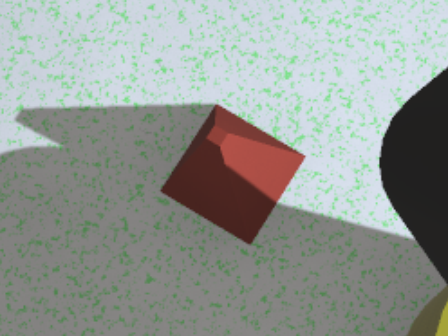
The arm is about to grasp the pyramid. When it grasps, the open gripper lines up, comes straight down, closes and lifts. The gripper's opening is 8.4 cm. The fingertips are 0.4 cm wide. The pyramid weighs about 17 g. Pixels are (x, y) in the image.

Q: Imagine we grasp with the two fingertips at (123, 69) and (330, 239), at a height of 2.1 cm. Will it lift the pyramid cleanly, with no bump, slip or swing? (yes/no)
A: yes
